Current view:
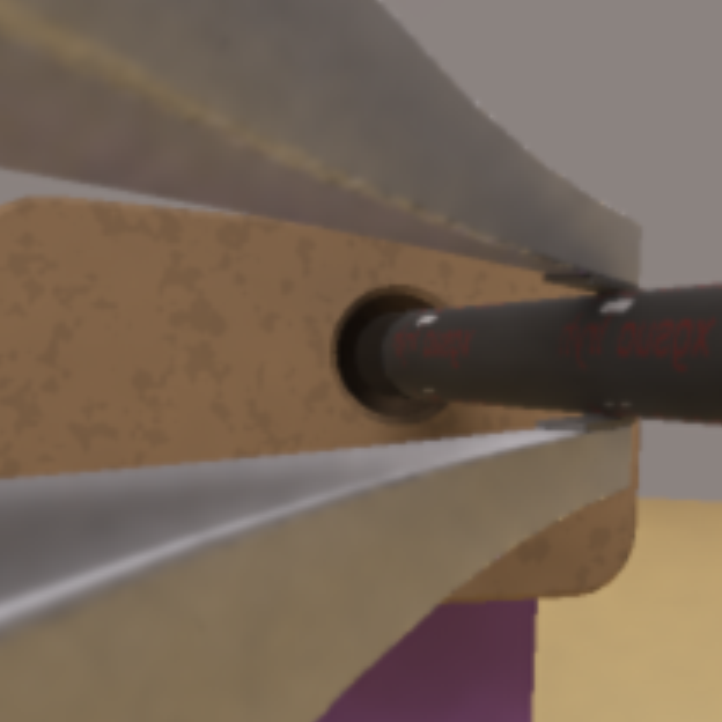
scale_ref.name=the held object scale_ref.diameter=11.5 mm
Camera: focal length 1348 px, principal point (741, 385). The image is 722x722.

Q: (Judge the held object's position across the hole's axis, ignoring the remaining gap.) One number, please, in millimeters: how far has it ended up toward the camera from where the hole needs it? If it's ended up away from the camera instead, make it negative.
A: +1.2 mm
